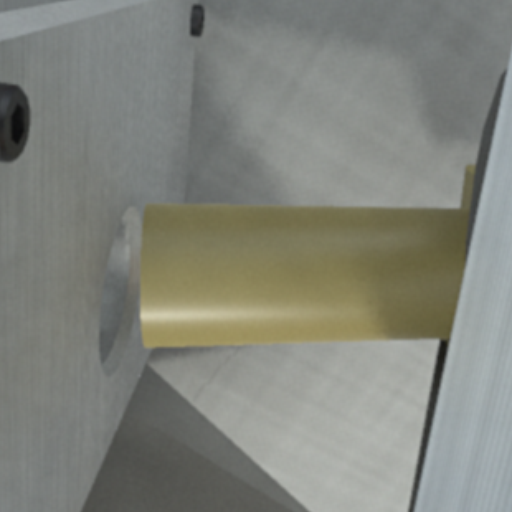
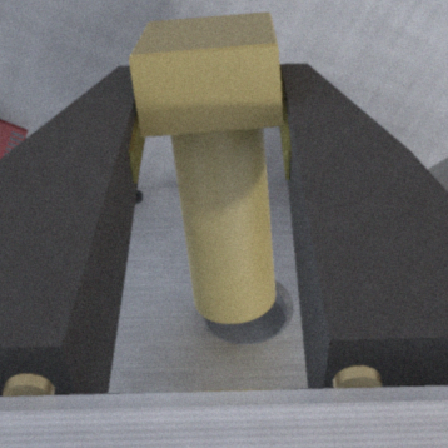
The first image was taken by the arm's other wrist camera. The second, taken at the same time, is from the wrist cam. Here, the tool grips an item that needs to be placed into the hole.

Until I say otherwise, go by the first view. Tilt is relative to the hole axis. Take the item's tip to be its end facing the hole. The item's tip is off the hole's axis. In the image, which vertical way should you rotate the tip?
Up

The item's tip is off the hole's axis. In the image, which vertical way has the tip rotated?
Down

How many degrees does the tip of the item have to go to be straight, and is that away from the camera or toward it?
6°, away from the camera

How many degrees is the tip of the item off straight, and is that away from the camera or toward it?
6°, toward the camera

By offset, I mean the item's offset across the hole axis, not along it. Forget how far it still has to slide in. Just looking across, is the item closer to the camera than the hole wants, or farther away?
closer

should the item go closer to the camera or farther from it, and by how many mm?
farther from the camera, 0.6 mm

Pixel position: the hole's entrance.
(122, 290)

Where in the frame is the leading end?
(146, 274)

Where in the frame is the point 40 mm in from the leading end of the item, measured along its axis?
(421, 273)

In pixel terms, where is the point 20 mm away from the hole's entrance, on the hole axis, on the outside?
(266, 306)

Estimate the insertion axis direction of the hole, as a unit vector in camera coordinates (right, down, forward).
[-0.98, -0.12, -0.13]

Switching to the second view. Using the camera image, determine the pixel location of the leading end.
(234, 296)

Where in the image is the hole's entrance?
(245, 306)

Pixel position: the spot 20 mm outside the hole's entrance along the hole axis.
(244, 244)

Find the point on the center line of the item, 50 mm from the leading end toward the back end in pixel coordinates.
(214, 106)

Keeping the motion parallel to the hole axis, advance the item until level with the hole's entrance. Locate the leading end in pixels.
(235, 304)

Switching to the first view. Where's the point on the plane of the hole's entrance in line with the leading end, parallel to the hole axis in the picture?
(124, 272)
